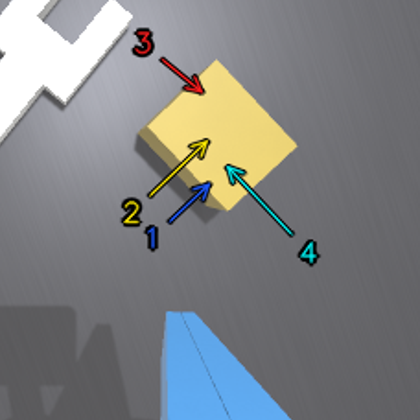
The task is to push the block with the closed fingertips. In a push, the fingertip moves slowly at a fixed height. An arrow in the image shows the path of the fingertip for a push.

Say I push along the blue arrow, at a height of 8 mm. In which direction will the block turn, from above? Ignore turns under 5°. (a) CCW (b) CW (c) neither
a
